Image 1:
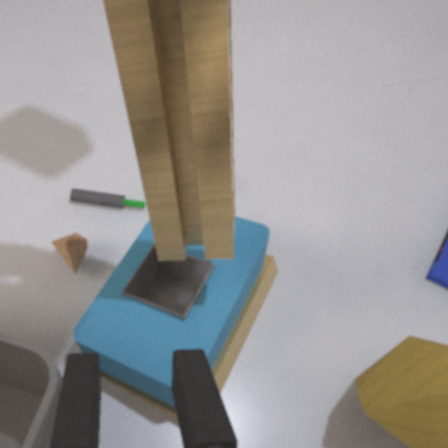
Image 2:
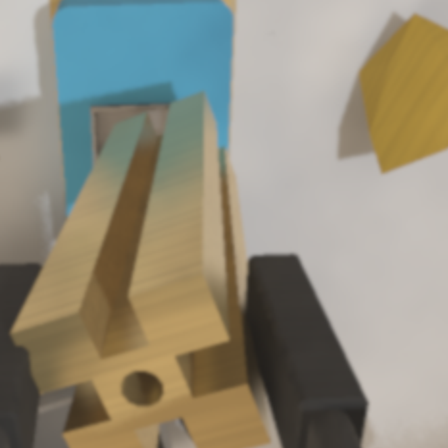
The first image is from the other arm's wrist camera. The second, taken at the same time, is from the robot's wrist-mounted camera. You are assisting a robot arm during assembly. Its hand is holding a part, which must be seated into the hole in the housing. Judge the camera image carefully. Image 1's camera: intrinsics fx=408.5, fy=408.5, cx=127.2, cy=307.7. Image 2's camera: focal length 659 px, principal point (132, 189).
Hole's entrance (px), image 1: (168, 277)
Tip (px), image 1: (198, 235)
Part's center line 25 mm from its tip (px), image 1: (192, 183)
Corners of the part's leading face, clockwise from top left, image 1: (167, 214), (235, 210), (233, 258), (158, 260)
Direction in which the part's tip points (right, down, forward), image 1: [0.21, 0.64, 0.74]
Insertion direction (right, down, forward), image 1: [0.15, 0.52, 0.84]
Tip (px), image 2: (175, 150)
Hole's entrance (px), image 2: (138, 150)
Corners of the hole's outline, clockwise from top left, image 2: (94, 111), (181, 108), (180, 187), (98, 190)
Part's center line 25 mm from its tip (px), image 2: (172, 176)
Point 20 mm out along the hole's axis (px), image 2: (141, 173)
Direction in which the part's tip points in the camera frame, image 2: [0.10, -0.35, 0.93]
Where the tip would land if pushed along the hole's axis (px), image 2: (169, 123)
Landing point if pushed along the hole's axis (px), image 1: (198, 270)
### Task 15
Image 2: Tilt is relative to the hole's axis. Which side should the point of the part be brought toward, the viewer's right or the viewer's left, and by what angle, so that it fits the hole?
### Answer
The viewer's left, 7°
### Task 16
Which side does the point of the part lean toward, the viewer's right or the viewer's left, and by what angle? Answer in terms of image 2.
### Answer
The viewer's right, 7°
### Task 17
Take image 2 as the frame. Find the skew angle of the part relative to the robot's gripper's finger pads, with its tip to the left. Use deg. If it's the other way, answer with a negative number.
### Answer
-7
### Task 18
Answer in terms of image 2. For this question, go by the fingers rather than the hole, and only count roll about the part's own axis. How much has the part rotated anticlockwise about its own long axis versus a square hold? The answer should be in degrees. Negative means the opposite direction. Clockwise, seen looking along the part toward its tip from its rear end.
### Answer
21
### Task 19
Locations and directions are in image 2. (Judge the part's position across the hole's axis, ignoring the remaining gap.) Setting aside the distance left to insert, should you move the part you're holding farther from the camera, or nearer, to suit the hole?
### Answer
Farther
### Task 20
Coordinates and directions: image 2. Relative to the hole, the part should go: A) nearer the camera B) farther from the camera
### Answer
B
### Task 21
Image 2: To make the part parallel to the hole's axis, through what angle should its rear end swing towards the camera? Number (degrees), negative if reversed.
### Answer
-7
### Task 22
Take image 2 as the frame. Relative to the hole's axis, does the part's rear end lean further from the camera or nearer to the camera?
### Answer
Nearer
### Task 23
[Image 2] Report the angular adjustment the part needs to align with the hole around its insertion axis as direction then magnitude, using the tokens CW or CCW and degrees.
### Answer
CW 21
